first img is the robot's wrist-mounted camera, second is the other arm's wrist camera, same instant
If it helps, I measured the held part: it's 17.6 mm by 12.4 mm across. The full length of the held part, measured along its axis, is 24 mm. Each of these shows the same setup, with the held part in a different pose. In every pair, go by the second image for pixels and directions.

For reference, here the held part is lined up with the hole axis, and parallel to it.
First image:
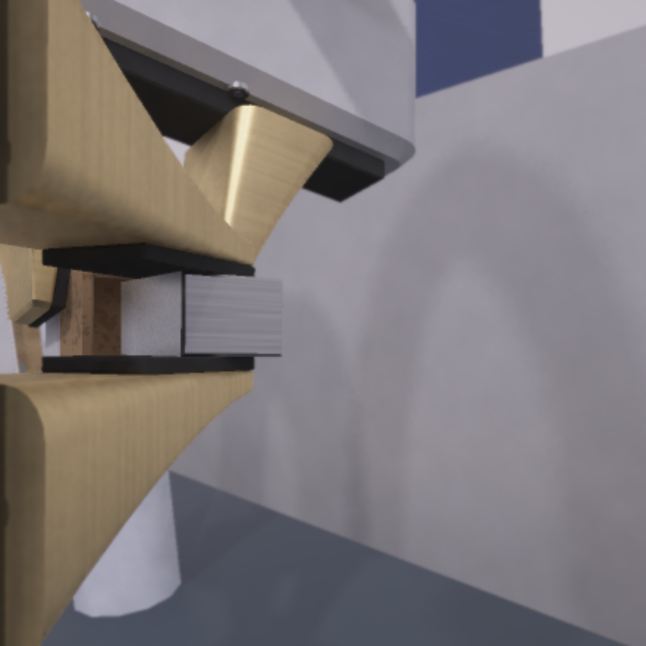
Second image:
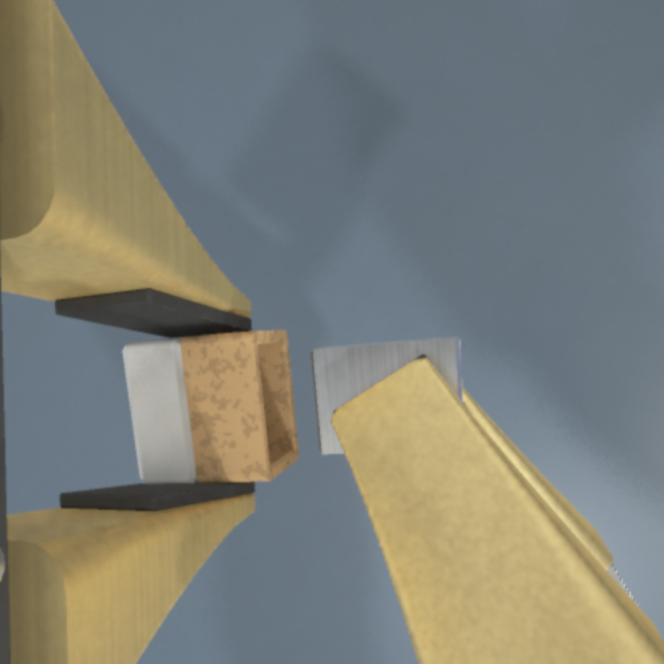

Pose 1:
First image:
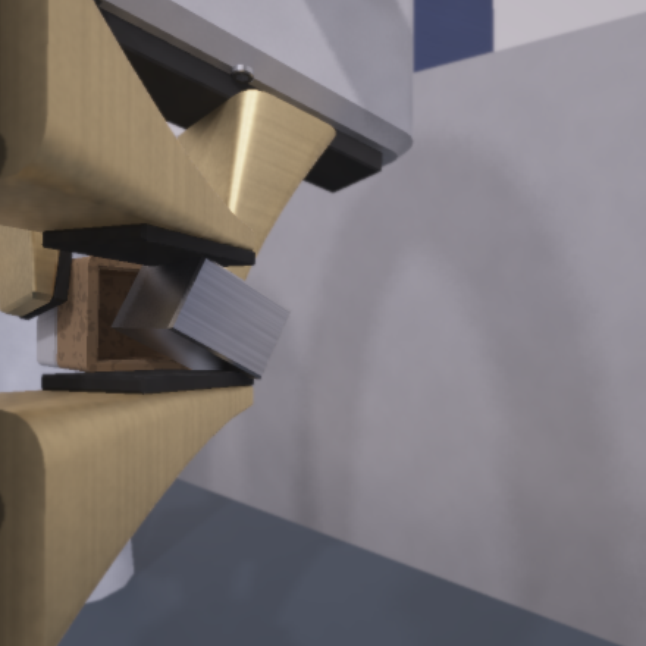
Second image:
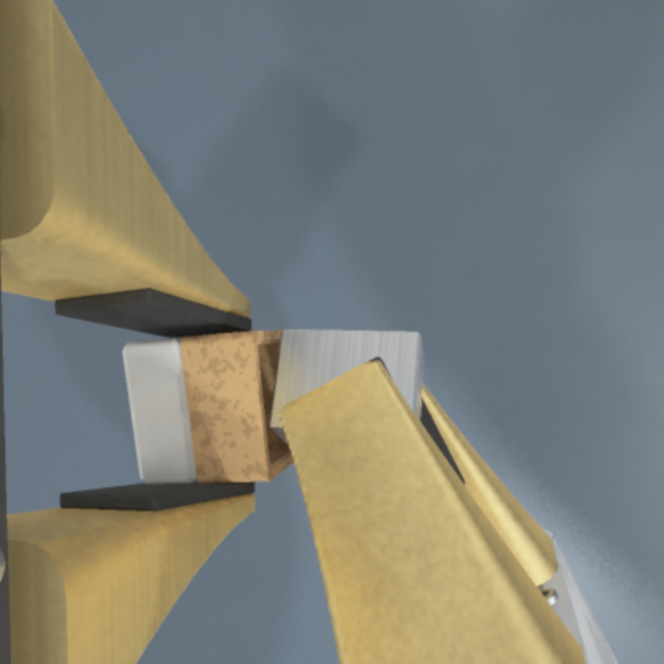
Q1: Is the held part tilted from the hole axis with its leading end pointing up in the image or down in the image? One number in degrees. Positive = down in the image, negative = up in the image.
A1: -6
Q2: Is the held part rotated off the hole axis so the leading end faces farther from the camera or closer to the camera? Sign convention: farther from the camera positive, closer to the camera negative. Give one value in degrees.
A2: 0
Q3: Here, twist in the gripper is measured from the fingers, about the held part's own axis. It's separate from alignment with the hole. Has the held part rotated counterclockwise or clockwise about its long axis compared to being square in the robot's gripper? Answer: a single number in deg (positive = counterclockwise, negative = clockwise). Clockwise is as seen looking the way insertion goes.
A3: -26

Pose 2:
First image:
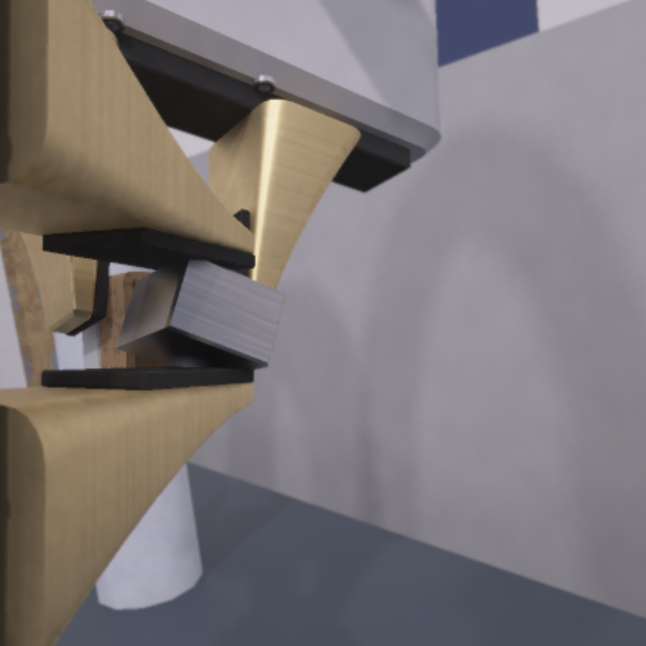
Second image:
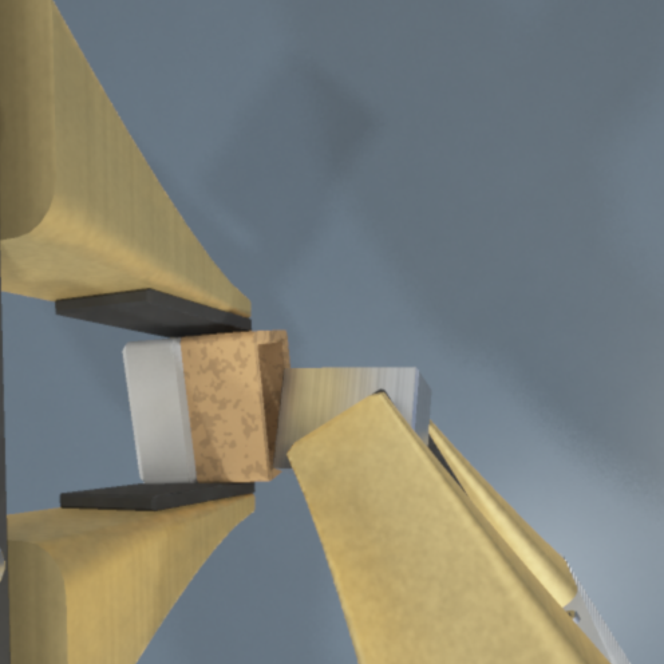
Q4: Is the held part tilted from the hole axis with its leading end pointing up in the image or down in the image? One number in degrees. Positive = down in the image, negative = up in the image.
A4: -4
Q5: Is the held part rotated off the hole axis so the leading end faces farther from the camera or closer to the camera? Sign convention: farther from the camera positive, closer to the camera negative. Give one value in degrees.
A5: +7
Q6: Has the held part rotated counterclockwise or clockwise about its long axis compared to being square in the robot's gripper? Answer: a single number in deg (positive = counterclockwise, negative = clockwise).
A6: -19

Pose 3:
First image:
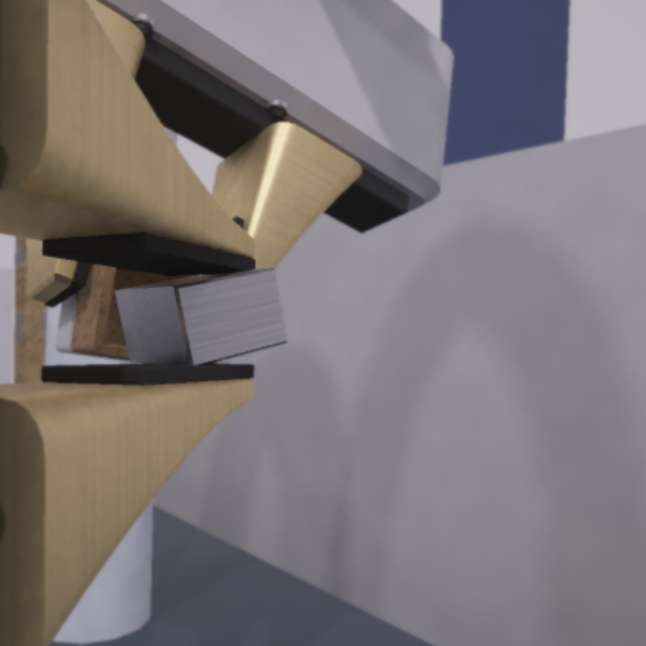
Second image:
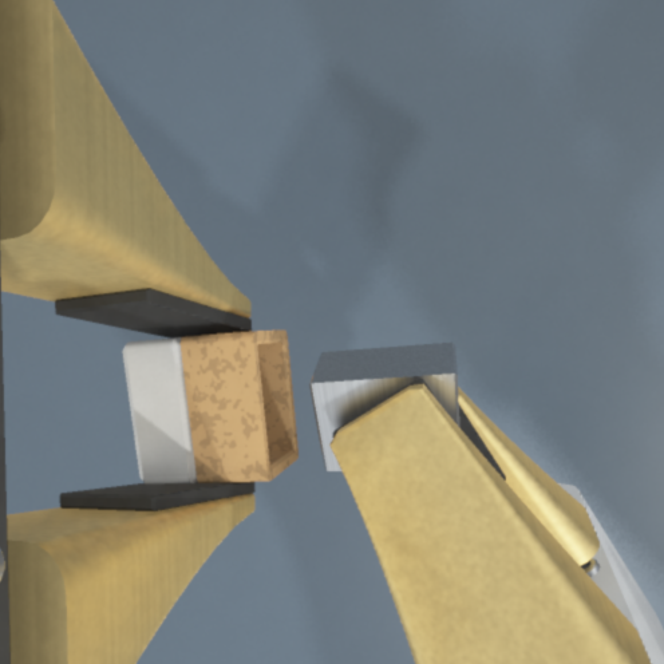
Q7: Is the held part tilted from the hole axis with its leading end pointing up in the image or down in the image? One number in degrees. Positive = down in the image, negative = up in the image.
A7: 0
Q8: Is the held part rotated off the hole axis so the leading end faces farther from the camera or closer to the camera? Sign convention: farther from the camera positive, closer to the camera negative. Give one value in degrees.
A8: -2
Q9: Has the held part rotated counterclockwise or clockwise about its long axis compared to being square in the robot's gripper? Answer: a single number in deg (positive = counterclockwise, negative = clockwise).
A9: +14
